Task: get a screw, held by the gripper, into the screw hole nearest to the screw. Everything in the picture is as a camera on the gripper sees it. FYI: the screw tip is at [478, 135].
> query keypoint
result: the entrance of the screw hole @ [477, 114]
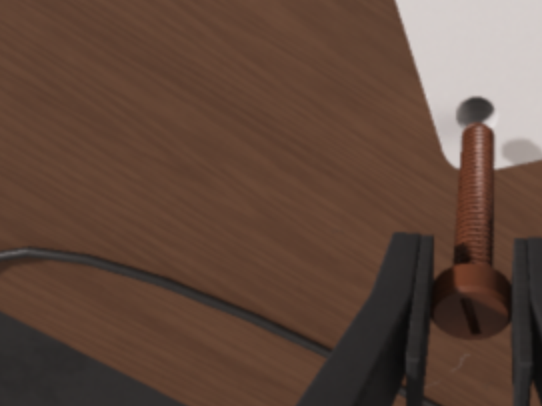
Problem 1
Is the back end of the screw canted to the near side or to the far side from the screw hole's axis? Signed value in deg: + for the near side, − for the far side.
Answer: -9

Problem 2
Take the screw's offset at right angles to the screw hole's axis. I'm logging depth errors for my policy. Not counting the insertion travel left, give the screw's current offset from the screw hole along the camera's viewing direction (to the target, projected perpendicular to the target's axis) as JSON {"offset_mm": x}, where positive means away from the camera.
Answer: {"offset_mm": 2.5}

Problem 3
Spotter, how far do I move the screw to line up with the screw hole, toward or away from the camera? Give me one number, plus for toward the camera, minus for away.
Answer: +2.5 mm

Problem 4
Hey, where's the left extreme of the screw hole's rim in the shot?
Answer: [458, 114]

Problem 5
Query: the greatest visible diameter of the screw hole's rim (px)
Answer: 37

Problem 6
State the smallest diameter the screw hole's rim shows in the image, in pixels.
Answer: 33

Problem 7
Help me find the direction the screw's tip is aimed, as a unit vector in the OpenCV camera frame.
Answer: [0.04, -0.61, 0.79]

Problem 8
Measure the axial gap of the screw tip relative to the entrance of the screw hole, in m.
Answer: 0.0053

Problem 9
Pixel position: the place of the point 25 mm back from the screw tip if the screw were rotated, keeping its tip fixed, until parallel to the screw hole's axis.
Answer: [476, 194]

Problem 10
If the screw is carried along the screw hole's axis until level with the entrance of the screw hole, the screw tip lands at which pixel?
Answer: [478, 124]

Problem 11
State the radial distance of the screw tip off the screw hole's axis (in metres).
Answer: 0.0026
